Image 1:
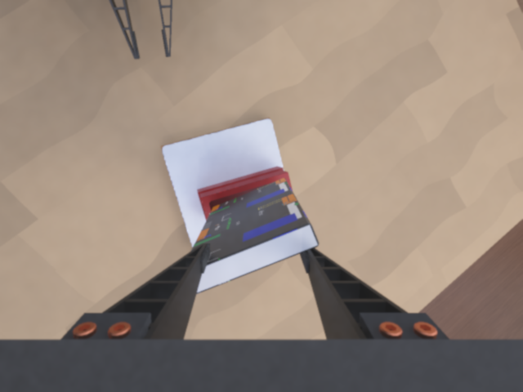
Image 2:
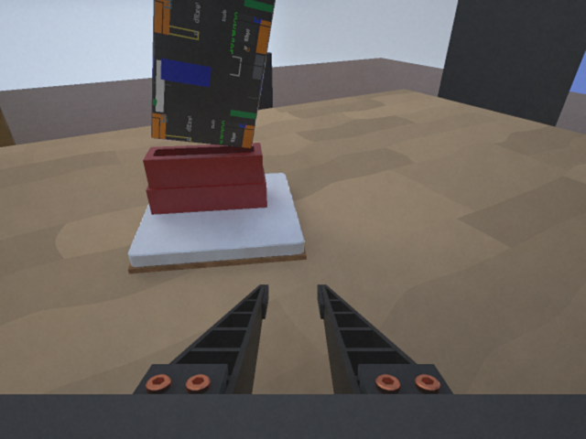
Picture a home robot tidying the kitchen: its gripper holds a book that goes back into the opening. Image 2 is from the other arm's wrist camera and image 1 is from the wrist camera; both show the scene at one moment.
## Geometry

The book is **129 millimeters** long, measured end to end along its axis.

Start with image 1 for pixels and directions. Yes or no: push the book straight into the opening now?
No. Swing the book's tail end 11 deg to the right and 3 deg toward the top of the picture, pivoting on its tip. Roll it 8 deg clockwise, as seen from its tail end. Then guide it straight in.
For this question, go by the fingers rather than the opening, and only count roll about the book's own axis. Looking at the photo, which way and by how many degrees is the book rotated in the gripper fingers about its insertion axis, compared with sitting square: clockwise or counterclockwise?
counterclockwise, 23°
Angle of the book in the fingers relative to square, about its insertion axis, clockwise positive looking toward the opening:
-23°
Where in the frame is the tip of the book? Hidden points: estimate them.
[251, 199]
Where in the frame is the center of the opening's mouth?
[249, 198]
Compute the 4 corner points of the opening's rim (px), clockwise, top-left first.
[208, 201], [284, 179], [287, 194], [212, 217]
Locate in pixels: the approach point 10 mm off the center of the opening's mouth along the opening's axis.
[251, 200]
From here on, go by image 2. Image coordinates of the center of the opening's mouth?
[205, 150]
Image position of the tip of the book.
[203, 140]
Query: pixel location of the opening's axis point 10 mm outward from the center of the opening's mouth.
[203, 137]
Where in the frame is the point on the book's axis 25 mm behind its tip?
[206, 106]
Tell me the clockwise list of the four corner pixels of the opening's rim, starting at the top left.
[156, 149], [253, 145], [254, 152], [152, 156]
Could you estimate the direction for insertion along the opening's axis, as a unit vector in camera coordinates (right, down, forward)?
[-0.01, 0.85, 0.53]
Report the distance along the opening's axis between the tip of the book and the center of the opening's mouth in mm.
8 mm
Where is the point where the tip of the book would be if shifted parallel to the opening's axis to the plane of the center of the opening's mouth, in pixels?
[204, 150]
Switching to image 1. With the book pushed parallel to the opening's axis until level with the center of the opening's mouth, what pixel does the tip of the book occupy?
[249, 197]
